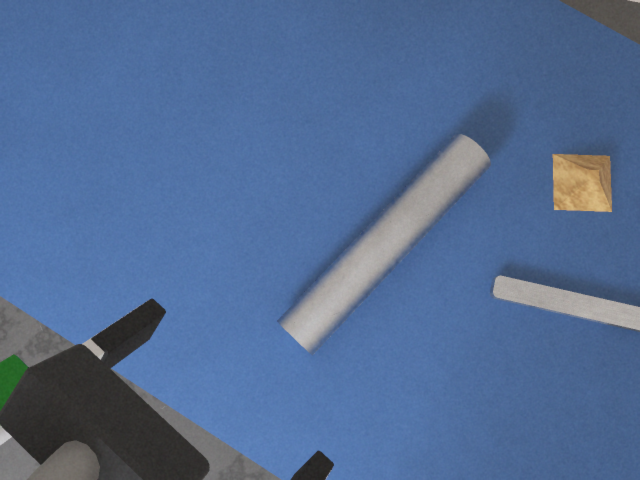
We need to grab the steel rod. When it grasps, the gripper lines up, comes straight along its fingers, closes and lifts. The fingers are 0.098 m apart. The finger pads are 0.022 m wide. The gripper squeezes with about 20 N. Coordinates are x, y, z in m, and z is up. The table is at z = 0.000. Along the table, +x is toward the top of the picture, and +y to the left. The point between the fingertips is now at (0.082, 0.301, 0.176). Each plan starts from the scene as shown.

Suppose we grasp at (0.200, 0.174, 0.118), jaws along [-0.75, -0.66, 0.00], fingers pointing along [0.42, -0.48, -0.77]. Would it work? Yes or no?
No

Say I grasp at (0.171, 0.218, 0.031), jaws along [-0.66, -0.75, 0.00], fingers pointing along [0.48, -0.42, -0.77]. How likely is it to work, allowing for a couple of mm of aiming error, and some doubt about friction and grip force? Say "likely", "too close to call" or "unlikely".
unlikely

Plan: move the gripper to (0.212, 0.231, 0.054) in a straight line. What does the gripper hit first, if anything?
Nothing

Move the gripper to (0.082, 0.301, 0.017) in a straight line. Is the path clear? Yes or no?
Yes
